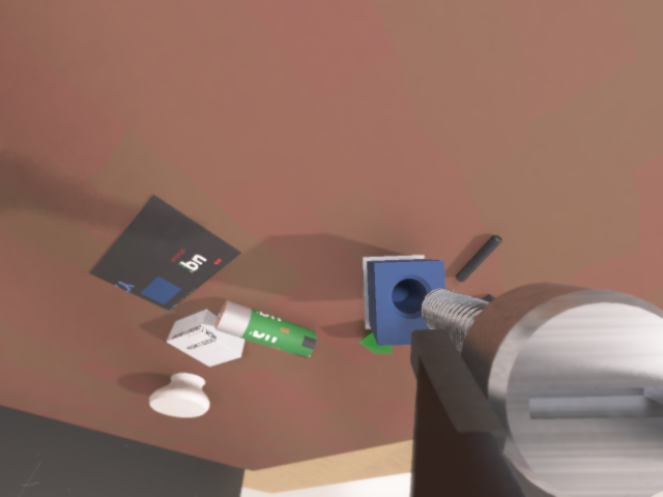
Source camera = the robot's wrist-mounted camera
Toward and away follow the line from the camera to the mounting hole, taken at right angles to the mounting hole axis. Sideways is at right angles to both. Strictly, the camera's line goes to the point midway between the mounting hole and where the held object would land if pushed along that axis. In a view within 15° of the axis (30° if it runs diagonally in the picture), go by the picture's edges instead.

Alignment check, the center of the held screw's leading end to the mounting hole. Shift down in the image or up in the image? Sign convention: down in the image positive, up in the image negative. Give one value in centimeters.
0.2
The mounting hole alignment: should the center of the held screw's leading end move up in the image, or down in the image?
Down
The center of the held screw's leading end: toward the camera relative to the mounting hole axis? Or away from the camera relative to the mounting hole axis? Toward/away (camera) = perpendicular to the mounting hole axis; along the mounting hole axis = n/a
Away
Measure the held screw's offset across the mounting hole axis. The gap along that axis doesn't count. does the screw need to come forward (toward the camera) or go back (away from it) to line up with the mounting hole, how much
forward, 3 mm
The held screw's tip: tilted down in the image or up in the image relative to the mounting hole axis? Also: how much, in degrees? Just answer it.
0°
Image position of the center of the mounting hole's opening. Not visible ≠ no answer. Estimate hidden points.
[410, 296]
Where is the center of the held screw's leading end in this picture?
[443, 310]
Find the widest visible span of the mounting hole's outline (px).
36 px
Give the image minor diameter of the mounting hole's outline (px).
36 px
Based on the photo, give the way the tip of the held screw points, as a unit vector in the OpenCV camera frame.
[0.03, 0.01, 1.00]
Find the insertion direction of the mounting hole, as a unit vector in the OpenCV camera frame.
[0.03, 0.02, 1.00]
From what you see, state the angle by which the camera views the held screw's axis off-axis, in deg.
21°
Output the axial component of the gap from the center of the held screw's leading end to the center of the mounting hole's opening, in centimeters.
3.4 cm
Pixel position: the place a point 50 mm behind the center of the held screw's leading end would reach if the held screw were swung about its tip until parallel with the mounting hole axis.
[537, 362]
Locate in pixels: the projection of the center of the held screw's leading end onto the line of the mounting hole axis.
[433, 311]
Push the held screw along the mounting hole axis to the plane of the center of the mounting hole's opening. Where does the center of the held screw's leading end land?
[417, 295]
